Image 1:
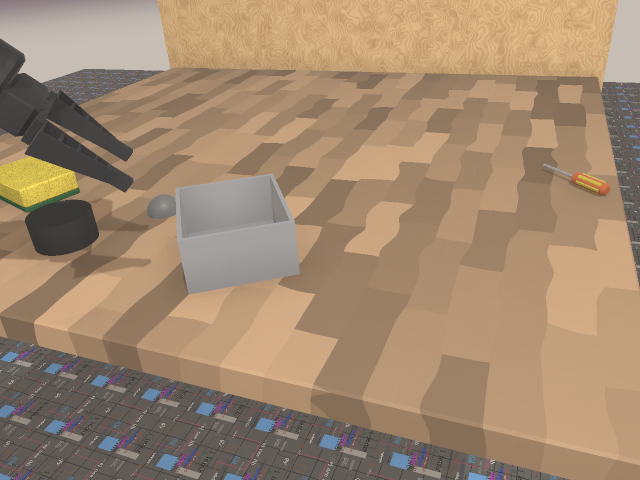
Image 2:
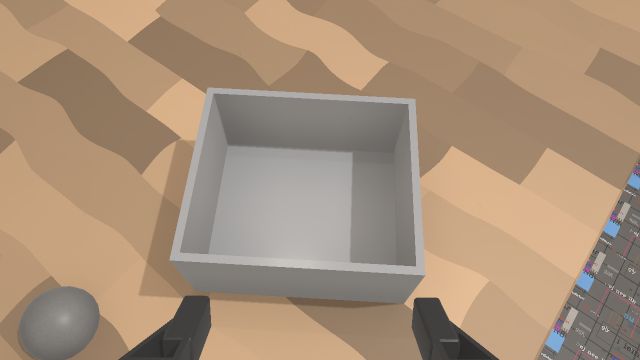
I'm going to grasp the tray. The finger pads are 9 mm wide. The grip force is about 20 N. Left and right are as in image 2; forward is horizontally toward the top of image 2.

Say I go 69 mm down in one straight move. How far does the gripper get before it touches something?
All the way
